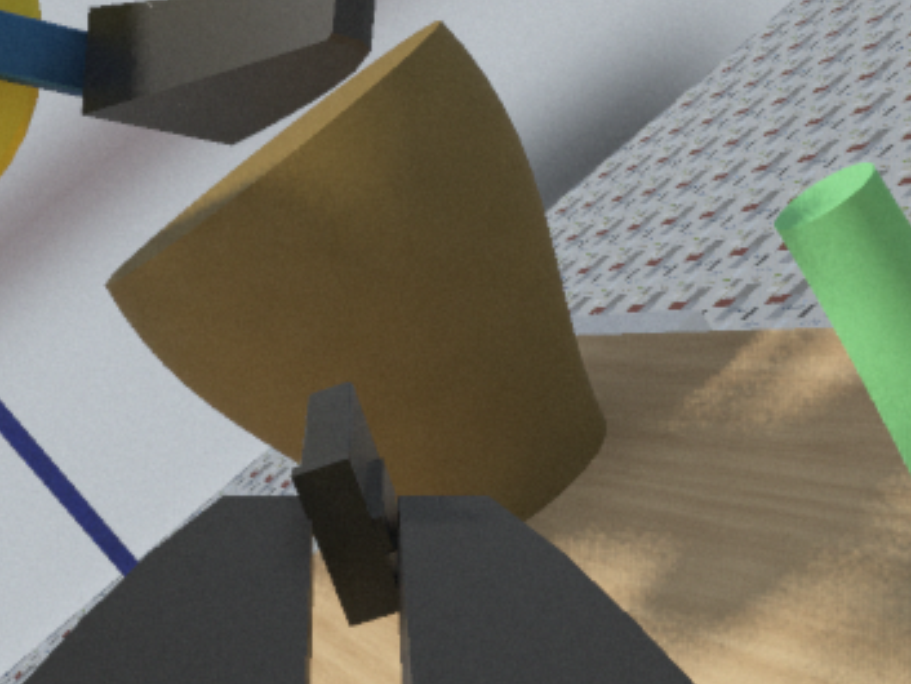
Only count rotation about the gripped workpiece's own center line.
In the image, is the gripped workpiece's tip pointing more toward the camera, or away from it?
away

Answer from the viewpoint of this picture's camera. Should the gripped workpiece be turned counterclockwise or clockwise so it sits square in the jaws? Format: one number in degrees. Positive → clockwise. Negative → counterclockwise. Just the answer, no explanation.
+19
